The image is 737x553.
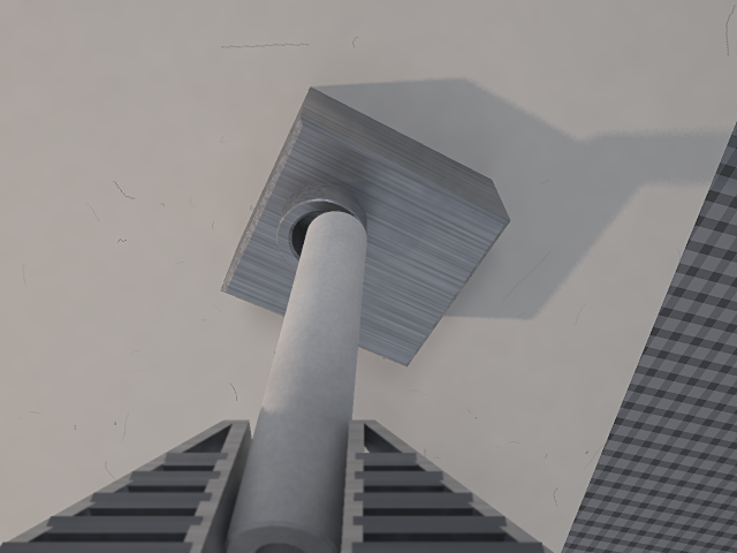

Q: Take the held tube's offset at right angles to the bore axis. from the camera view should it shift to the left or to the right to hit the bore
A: to the left
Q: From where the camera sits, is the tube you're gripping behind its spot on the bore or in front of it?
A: In front
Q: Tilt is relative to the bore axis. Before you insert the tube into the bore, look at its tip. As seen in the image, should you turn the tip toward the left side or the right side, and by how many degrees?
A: The left side, 2 degrees
